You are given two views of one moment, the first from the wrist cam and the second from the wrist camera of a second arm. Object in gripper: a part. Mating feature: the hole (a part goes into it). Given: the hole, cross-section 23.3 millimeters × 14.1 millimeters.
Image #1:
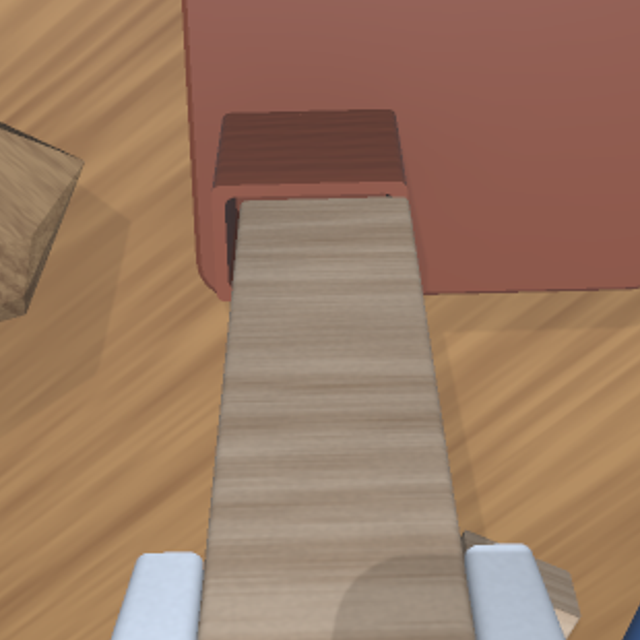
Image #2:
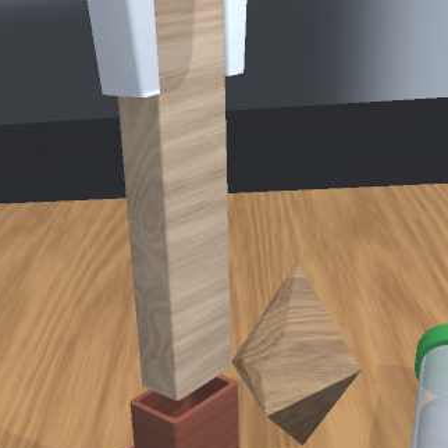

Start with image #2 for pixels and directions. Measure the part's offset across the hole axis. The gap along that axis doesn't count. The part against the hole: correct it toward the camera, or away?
away
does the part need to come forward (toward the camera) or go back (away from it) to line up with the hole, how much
back, 4 mm
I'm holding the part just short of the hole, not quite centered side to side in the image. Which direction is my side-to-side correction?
Leftward.
